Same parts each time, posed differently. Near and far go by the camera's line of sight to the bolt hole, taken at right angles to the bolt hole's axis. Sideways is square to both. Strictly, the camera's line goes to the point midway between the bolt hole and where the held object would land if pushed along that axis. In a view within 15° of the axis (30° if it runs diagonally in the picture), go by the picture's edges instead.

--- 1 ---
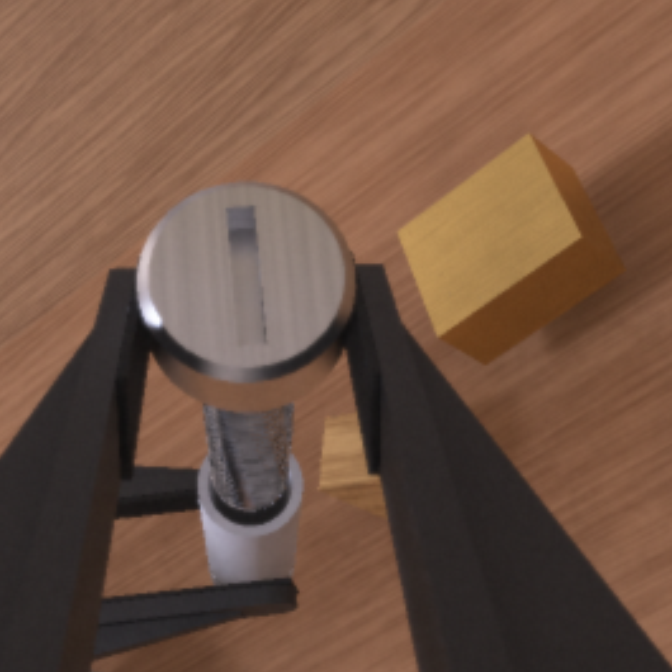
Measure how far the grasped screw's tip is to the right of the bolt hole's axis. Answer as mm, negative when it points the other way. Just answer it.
0.0

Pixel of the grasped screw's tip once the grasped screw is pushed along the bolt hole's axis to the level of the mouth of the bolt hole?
(250, 484)

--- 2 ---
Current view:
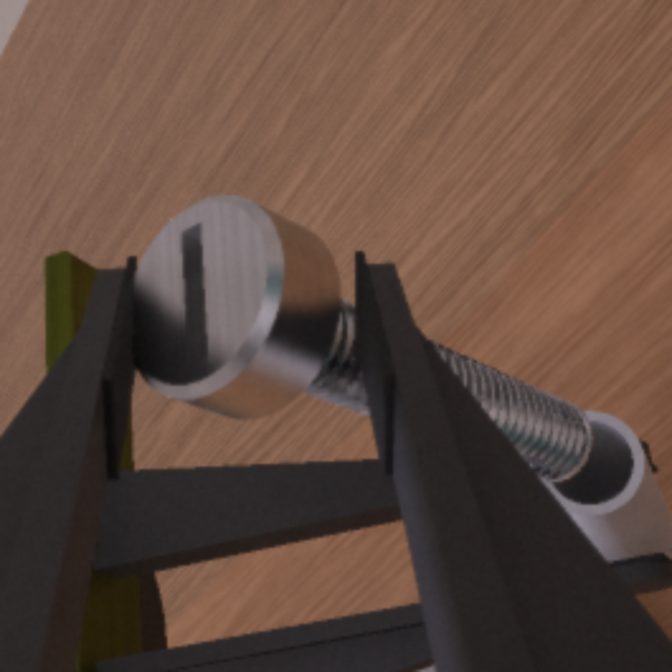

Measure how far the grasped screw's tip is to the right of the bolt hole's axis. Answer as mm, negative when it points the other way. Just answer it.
-2.2

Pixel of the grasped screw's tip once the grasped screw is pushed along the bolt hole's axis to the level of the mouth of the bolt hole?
(577, 475)

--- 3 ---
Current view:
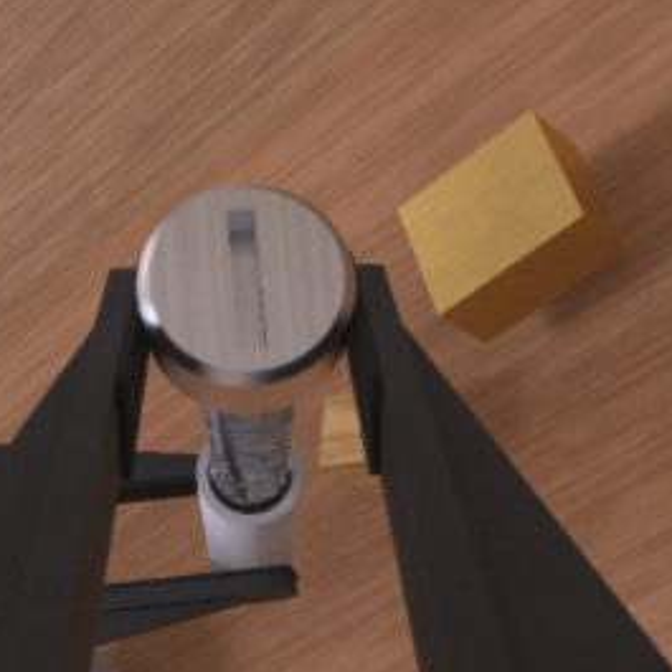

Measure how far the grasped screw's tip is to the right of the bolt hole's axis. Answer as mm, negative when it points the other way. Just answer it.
0.0

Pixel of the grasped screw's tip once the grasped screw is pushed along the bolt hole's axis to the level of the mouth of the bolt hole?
(249, 470)

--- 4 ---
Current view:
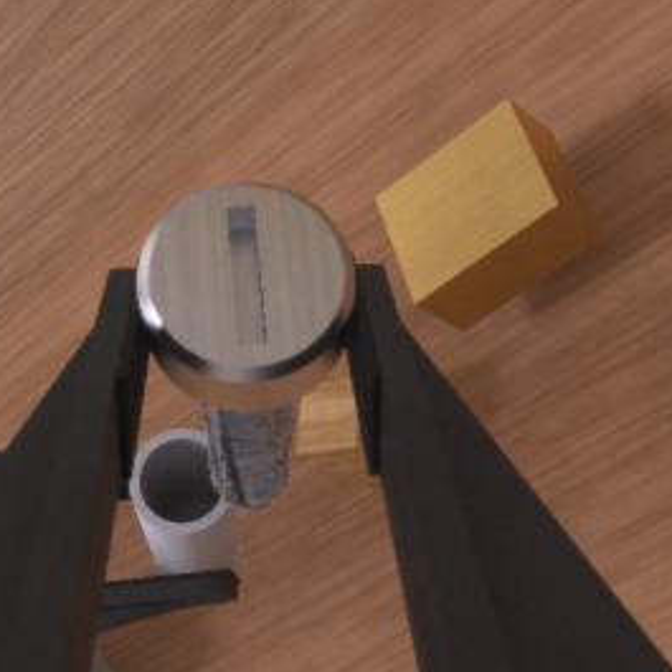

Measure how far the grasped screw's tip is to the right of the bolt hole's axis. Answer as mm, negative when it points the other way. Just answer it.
8.7

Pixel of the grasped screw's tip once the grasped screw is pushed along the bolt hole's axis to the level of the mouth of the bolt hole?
(250, 478)

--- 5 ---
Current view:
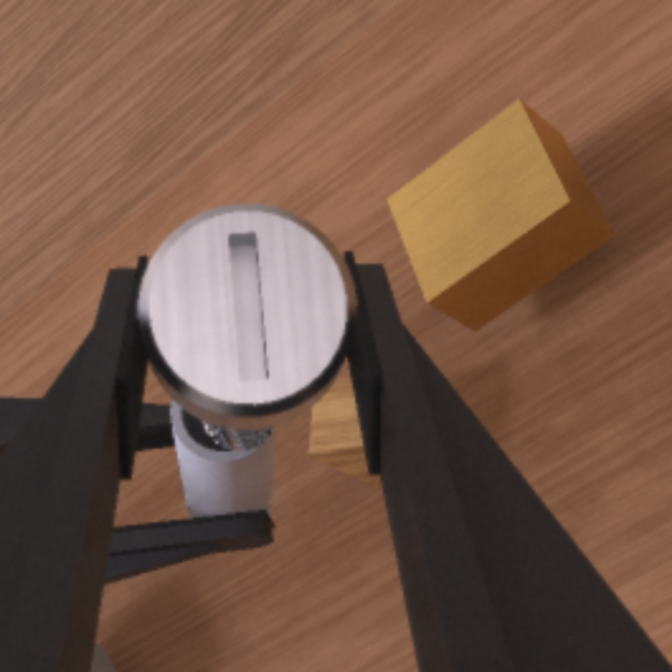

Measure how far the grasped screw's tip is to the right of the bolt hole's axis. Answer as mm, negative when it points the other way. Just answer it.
2.1

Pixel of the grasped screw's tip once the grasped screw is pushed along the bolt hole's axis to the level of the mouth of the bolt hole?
(239, 415)

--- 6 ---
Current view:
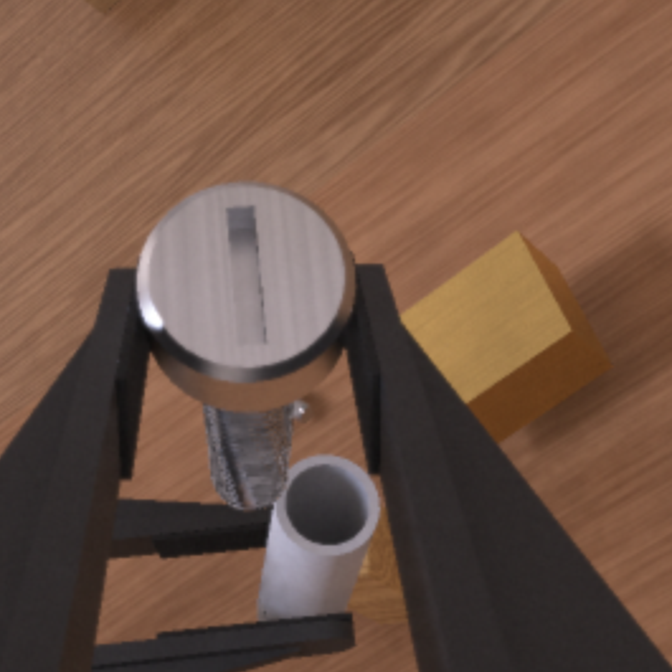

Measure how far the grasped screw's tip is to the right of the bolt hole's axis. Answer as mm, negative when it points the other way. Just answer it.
-10.4

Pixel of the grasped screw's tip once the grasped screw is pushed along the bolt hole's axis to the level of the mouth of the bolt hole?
(247, 491)

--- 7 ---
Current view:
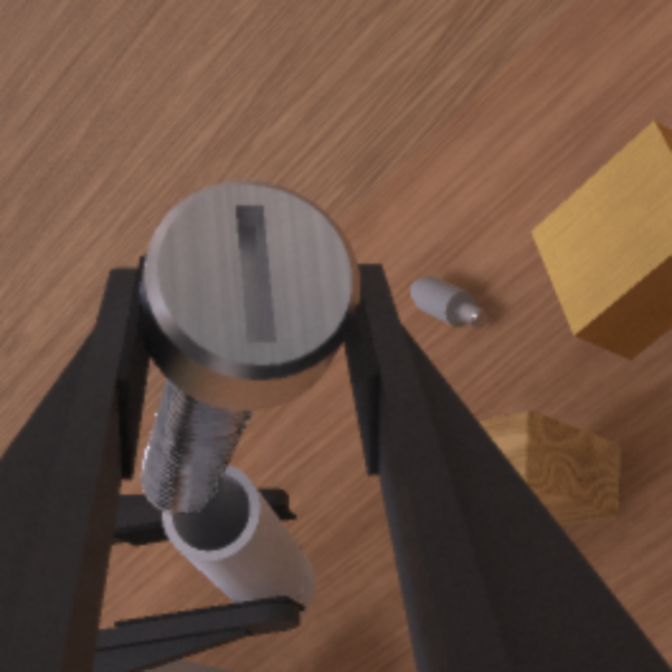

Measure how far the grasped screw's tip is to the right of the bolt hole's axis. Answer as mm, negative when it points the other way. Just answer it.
-0.1

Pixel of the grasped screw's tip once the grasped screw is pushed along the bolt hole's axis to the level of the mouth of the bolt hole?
(209, 512)

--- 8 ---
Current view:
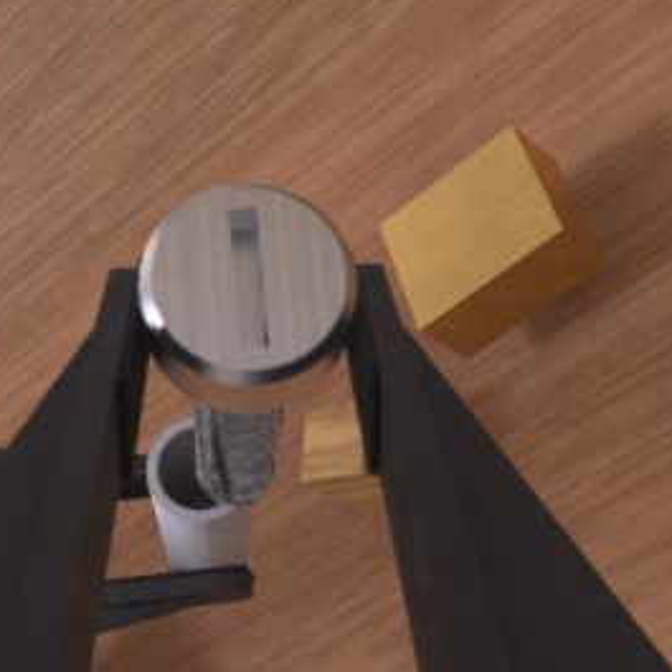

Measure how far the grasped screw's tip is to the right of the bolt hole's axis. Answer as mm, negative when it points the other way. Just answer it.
4.5

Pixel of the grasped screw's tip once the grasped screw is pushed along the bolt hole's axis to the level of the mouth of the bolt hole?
(235, 472)
